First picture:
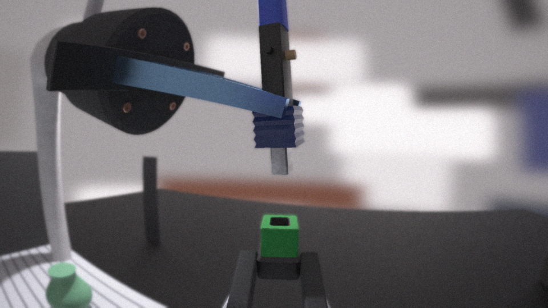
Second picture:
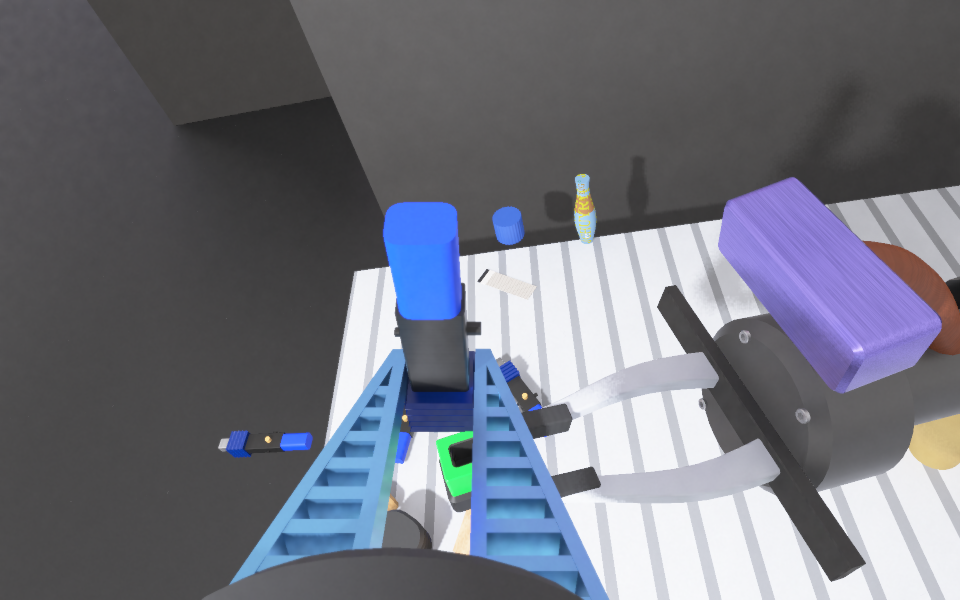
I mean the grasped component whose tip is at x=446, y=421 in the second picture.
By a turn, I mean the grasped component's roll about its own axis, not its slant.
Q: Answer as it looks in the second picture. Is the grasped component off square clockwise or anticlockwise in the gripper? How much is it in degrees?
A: 0.0°
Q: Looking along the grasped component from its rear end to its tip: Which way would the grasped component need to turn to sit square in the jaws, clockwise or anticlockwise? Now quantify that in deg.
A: 0.0°
